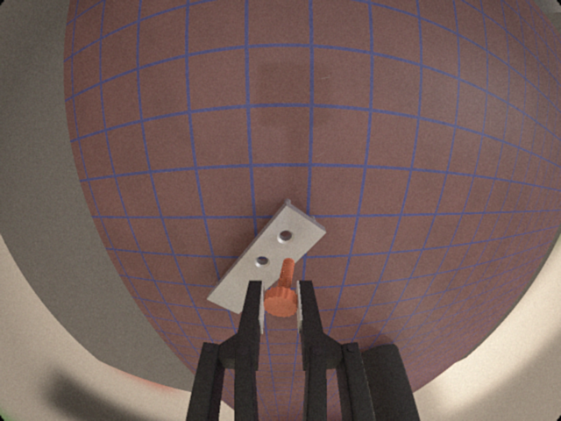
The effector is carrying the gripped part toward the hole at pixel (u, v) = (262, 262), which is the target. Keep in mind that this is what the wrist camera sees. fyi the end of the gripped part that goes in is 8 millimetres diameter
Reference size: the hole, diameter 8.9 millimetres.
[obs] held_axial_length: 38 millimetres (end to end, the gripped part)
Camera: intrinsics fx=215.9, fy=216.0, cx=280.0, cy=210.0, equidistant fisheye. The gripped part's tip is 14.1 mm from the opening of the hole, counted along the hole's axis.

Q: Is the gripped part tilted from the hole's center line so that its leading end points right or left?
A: right

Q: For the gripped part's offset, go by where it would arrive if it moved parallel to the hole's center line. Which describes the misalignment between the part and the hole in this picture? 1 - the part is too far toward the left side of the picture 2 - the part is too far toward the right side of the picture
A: 2

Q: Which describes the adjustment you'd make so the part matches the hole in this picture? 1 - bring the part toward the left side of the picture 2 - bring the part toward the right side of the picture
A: 1

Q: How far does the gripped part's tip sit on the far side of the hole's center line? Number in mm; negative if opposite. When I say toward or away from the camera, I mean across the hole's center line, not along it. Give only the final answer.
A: -14

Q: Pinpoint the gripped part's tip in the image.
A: (288, 261)

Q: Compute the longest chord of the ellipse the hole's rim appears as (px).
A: 12 px

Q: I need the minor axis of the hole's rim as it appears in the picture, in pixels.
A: 9 px

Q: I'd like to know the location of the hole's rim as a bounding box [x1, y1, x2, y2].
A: [256, 257, 268, 266]

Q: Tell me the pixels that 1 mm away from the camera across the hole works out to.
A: 1.0

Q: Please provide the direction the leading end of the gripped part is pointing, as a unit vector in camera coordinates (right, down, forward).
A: [0.16, -0.47, 0.87]

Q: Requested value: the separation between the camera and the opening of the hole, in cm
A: 16.5 cm

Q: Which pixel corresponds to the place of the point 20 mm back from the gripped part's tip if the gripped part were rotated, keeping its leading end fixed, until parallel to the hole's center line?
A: (289, 283)

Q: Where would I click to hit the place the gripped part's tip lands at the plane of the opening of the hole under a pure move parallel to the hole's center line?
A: (288, 248)
